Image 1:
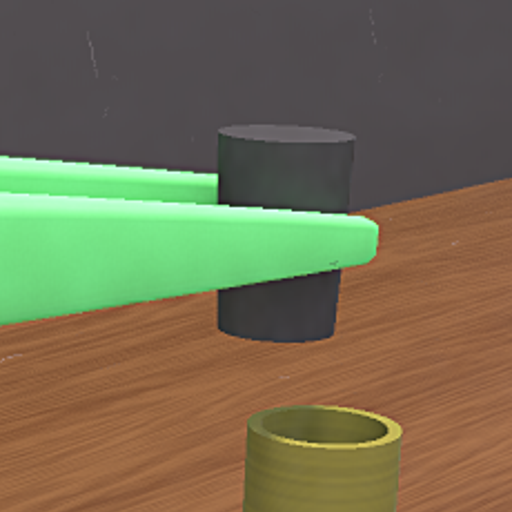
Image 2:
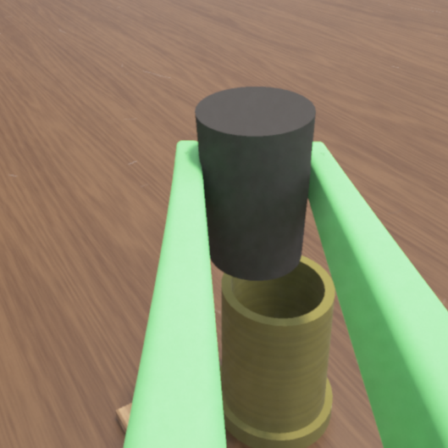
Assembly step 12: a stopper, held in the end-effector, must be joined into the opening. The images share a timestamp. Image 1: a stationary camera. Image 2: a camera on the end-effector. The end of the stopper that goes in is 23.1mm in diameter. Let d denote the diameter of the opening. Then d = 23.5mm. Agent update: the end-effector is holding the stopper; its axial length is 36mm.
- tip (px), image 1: [275, 329]
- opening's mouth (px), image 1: [324, 426]
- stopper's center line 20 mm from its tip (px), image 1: [281, 220]
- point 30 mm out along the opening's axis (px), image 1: [334, 264]
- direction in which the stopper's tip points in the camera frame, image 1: [-0.04, 0.97, 0.26]
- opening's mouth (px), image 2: [277, 284]
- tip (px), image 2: [254, 250]
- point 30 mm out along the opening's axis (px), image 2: [281, 183]
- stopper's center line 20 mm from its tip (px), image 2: [254, 174]
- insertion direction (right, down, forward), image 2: [0.04, 0.90, 0.44]
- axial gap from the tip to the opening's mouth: 16.9 mm
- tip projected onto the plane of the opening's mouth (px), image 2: [253, 306]
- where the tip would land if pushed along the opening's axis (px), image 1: [270, 418]

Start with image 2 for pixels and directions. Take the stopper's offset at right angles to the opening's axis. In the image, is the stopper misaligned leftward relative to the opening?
Yes

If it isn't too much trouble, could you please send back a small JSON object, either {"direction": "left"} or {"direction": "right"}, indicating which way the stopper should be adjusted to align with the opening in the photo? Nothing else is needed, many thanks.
{"direction": "right"}

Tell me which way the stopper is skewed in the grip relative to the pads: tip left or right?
right

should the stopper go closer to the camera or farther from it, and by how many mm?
farther from the camera, 8.5 mm

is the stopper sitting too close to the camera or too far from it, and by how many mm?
too close to the camera, 8.5 mm

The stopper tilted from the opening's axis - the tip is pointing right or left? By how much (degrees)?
1° right
